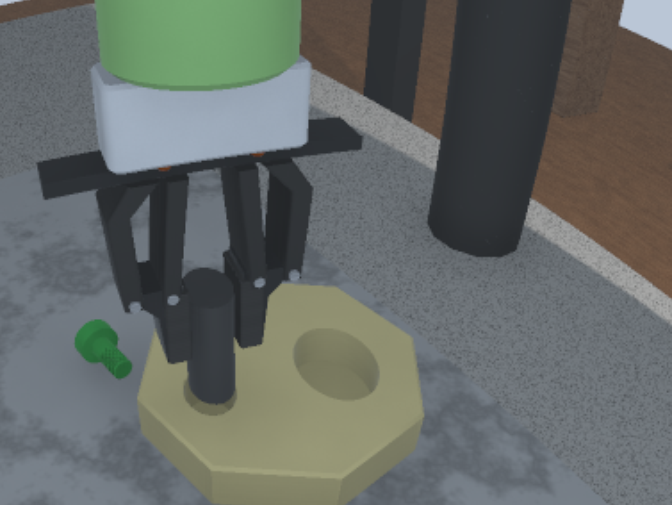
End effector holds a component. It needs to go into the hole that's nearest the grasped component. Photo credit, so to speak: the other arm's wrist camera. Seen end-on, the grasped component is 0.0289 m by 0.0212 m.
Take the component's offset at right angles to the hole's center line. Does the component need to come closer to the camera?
No.
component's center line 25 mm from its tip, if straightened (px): [210, 342]
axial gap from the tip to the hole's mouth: 9.9 mm
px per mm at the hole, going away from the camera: 1.5
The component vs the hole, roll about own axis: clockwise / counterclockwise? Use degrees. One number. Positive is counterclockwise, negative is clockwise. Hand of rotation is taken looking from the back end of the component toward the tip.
0
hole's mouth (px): [209, 390]
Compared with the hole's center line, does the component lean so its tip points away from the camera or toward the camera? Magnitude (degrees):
0 deg
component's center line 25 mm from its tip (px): [209, 342]
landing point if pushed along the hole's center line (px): [212, 397]
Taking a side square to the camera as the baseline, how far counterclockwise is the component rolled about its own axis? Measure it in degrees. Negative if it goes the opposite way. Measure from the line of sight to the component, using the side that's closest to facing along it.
+15
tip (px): [211, 382]
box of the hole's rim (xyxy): [183, 368, 236, 414]
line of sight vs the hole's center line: 45 deg
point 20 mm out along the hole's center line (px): [208, 359]
